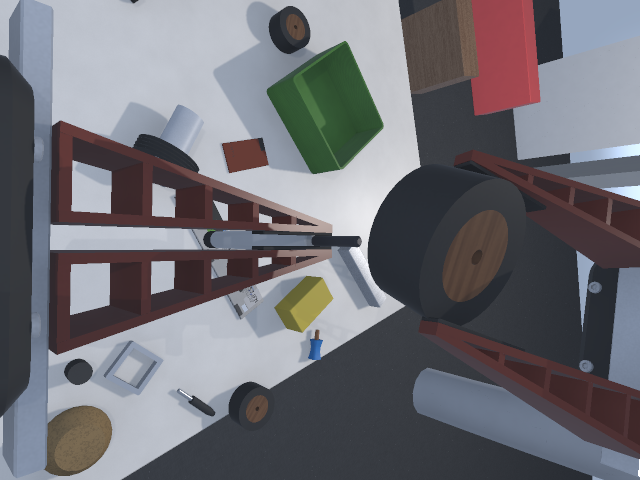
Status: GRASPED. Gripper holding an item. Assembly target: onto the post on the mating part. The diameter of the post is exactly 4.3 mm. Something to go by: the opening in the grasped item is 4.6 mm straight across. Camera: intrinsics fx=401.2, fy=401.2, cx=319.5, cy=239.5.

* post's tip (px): (359, 241)
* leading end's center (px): (420, 232)
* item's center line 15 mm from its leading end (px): (458, 249)
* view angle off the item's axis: 51 degrees
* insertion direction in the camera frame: [-0.67, -0.01, 0.74]
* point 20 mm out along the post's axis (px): (404, 242)

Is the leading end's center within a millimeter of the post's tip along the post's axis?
no
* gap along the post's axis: 27 mm
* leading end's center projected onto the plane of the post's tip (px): (357, 233)
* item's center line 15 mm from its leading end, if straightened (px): (464, 232)

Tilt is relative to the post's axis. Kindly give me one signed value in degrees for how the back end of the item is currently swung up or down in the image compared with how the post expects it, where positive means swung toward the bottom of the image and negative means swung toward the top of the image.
+19°

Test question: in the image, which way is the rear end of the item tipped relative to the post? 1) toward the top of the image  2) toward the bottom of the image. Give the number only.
2

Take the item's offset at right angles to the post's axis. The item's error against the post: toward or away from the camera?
Toward

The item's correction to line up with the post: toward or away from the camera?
Away

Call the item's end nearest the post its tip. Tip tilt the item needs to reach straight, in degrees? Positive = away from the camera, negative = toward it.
-7°

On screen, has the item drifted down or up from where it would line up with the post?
Up

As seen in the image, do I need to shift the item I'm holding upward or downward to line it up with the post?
downward
